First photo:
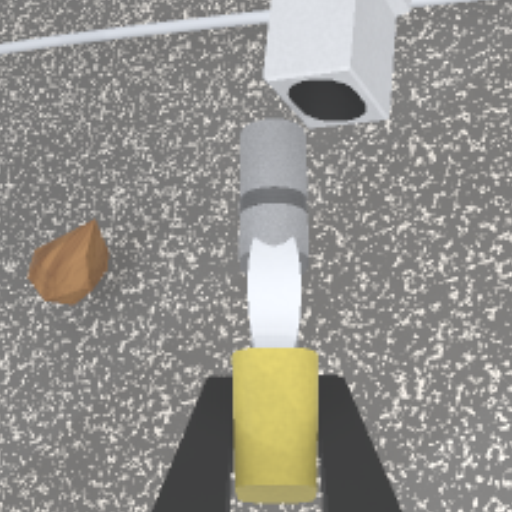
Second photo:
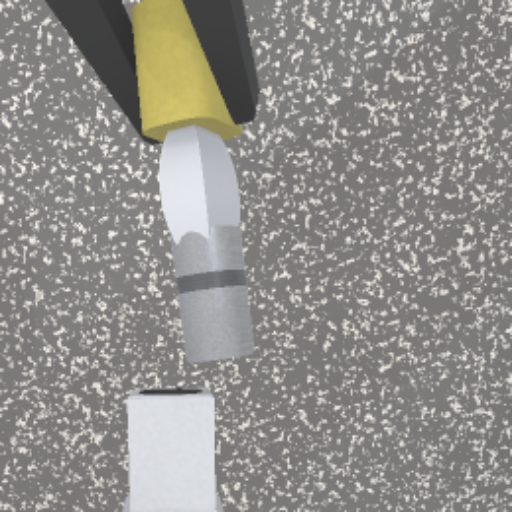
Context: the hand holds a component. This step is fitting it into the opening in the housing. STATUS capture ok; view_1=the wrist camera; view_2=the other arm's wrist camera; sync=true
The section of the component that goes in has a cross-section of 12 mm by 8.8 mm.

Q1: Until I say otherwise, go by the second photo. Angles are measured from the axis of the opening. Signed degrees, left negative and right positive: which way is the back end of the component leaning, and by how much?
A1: -6°
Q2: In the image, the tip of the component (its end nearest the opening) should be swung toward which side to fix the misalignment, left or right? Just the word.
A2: left
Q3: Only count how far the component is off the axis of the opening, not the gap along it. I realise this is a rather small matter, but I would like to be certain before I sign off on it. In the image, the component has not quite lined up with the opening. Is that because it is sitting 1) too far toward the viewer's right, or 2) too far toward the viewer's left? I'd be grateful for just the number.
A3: 1
